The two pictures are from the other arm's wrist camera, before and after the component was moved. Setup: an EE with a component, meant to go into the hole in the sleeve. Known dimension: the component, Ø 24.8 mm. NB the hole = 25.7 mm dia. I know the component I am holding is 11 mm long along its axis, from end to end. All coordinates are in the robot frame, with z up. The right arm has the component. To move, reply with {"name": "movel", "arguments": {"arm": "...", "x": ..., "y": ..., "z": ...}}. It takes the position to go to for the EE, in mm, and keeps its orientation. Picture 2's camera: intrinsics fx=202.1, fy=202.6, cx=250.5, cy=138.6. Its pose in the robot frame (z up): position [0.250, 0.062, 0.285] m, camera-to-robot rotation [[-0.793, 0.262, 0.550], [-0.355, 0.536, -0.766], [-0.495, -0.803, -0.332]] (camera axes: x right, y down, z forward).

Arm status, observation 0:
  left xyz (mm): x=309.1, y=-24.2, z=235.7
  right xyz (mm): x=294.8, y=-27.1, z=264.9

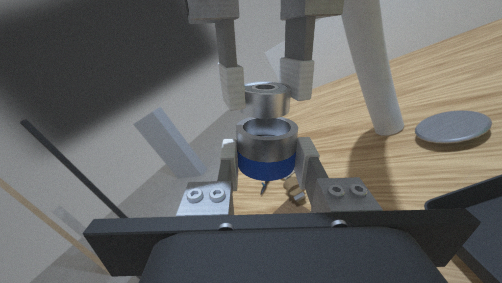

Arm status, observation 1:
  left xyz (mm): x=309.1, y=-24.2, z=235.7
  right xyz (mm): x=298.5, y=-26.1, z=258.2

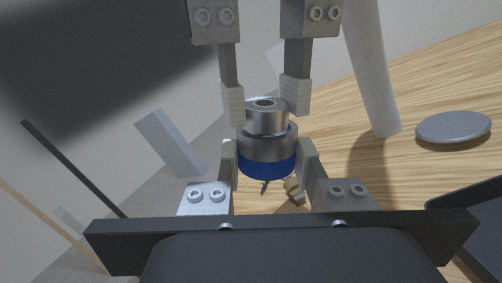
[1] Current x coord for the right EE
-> 298.5
